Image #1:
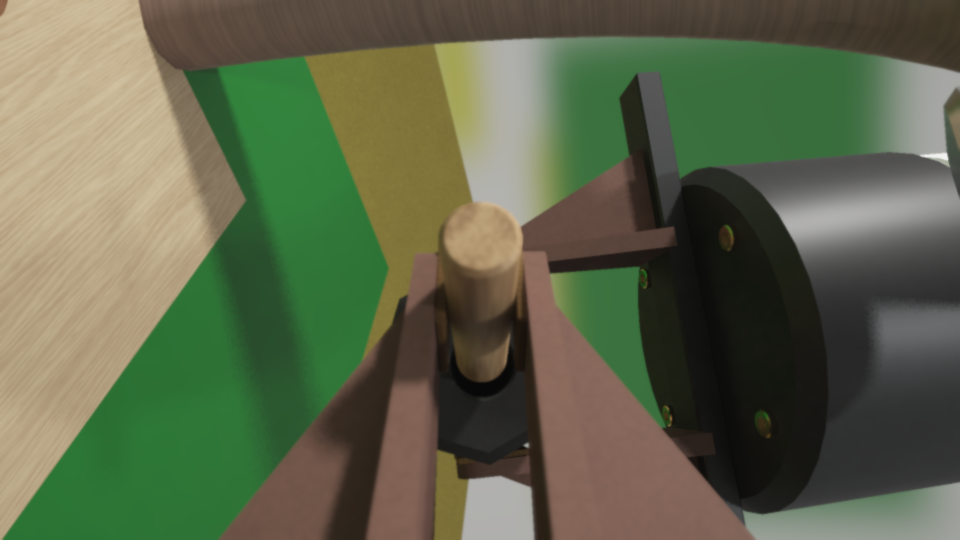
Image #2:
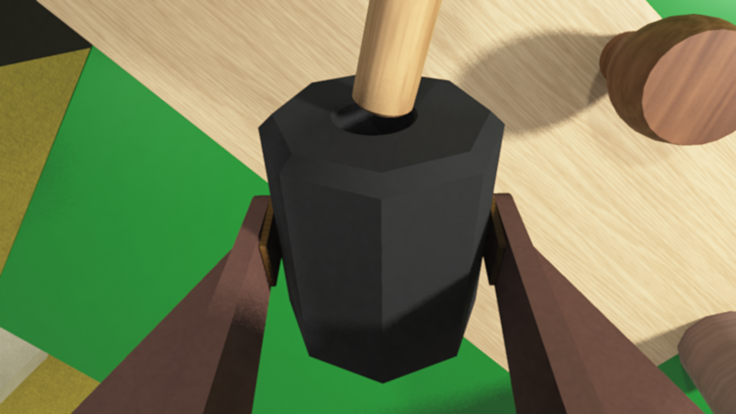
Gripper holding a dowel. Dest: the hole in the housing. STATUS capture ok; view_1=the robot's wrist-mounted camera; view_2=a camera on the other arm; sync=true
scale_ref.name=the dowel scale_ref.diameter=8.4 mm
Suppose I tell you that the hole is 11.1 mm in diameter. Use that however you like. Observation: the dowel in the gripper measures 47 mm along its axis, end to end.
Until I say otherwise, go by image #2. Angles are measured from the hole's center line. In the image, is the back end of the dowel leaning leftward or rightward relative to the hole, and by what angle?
Rightward, 12°
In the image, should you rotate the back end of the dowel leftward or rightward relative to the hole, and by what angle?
Leftward, 12°
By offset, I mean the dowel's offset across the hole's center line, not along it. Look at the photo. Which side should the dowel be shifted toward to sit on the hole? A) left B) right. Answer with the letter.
A
